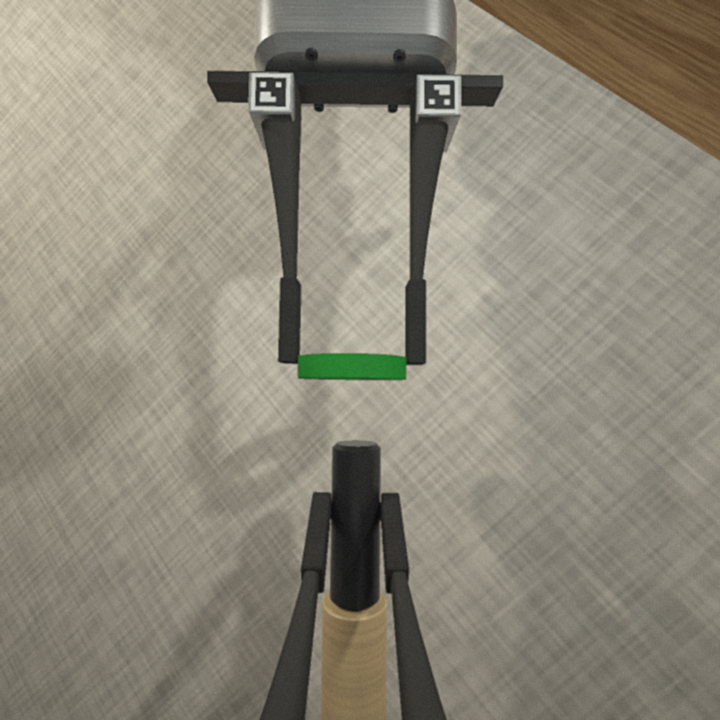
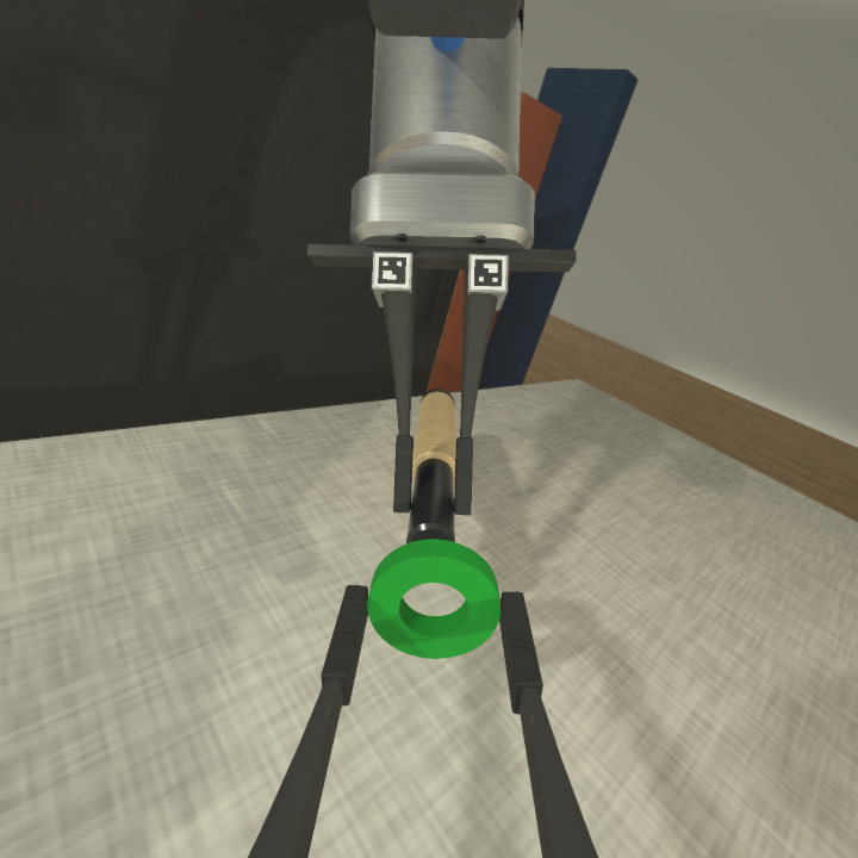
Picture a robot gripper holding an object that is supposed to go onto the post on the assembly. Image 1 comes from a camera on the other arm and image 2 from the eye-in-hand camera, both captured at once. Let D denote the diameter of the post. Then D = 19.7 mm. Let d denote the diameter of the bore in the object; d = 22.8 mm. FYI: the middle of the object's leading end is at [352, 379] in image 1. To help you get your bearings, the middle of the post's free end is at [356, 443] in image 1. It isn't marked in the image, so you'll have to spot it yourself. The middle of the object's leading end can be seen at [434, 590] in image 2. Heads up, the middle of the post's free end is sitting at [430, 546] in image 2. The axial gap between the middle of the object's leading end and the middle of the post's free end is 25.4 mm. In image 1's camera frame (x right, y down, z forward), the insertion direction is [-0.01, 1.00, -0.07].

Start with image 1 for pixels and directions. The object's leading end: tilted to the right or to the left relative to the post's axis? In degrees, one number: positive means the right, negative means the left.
0
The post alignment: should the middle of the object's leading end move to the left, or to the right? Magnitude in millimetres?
Right, 2 mm
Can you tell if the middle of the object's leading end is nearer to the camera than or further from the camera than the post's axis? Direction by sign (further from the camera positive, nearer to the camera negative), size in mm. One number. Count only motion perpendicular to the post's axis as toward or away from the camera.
-1
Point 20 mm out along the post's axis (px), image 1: [357, 392]
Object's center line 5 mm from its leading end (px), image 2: [434, 601]
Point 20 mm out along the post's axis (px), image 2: [428, 581]
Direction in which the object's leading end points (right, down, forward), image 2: [0.03, -0.39, 0.92]
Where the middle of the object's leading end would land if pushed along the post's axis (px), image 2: [435, 545]
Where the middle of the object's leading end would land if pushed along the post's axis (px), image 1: [351, 443]
